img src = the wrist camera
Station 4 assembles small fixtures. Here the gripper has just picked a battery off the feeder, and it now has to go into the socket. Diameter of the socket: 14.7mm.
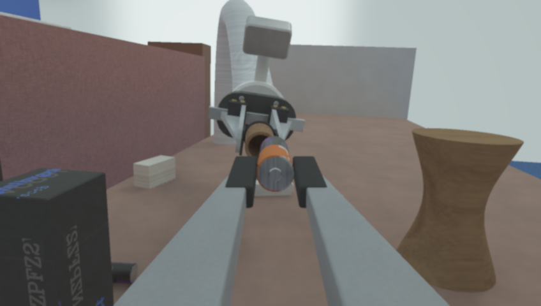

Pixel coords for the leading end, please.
[274, 149]
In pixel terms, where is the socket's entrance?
[260, 147]
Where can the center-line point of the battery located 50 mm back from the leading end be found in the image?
[275, 173]
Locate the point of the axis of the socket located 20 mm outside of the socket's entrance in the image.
[261, 156]
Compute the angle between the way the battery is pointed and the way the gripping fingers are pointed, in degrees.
4°
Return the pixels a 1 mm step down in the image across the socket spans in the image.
1.6
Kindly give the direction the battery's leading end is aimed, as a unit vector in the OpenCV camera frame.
[0.00, -0.20, 0.98]
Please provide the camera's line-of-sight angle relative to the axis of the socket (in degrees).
13°
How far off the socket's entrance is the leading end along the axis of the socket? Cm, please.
Unclear from nearly end-on: roughly 2.10 to 4.20 cm. A look from the side would settle it.
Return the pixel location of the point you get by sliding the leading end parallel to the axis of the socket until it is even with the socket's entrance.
[271, 139]
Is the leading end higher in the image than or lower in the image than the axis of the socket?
Higher
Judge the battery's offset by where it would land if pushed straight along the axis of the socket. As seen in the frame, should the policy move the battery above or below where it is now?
Below
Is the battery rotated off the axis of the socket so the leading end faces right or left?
Right
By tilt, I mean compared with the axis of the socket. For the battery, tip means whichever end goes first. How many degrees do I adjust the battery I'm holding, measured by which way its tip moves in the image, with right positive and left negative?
-3°
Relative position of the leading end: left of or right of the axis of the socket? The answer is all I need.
Right
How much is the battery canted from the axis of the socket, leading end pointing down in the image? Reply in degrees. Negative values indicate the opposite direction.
3
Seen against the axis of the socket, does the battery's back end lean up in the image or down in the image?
Up
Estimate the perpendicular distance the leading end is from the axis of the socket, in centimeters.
0.79 cm
